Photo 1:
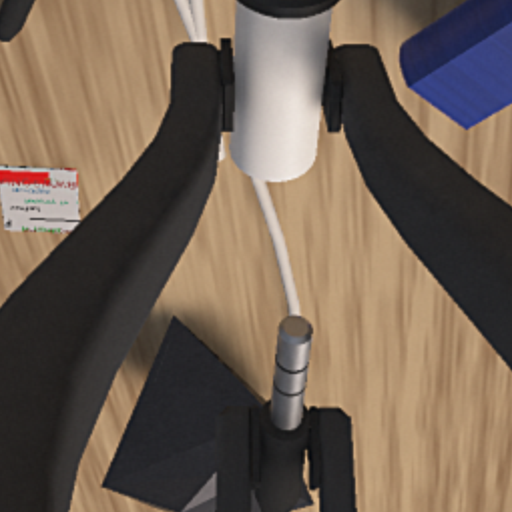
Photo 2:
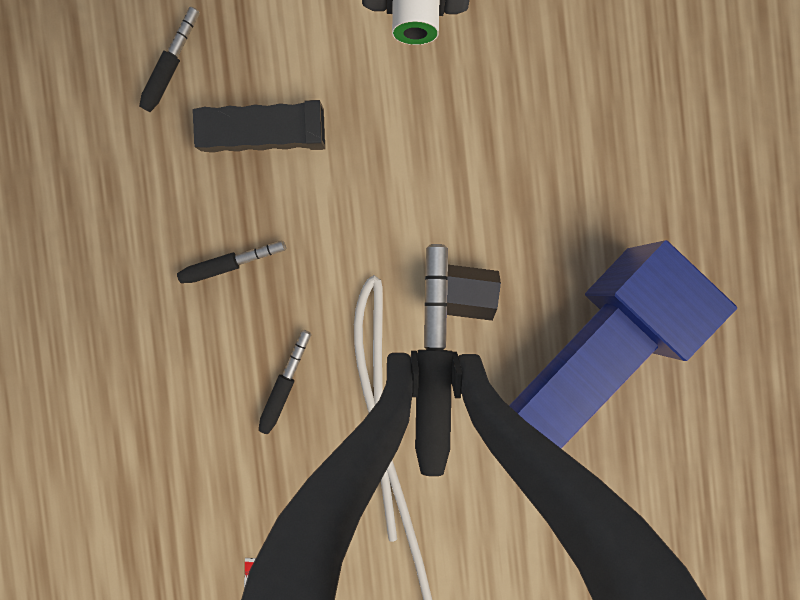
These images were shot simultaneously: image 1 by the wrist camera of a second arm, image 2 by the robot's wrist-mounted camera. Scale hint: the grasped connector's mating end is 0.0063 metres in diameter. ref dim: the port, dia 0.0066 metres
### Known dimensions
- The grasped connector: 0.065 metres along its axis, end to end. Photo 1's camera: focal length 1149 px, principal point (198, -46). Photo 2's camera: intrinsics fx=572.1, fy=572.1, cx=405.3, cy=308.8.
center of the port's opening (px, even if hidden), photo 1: (272, 148)
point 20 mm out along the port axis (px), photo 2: (413, 106)
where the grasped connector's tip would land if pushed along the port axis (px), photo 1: (320, 106)
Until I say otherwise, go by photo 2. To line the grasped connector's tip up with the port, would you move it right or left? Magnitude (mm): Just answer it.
7.2 mm left
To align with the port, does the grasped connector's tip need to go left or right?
left
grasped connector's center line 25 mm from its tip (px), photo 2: (435, 332)
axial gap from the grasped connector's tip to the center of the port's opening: 56.3 mm
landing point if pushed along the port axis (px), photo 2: (440, 50)
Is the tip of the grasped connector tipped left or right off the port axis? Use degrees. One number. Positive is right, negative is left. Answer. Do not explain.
0
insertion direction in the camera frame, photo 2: [0.02, -1.00, 0.03]
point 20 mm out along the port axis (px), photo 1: (265, 237)
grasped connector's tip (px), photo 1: (296, 326)
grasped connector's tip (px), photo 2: (437, 245)
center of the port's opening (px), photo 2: (415, 33)
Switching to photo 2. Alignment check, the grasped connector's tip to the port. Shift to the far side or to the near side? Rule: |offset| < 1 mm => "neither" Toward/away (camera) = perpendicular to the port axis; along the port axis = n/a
near side
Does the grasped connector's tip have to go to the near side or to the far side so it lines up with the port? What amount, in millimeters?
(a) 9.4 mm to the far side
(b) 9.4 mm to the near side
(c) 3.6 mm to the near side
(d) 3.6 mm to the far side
b
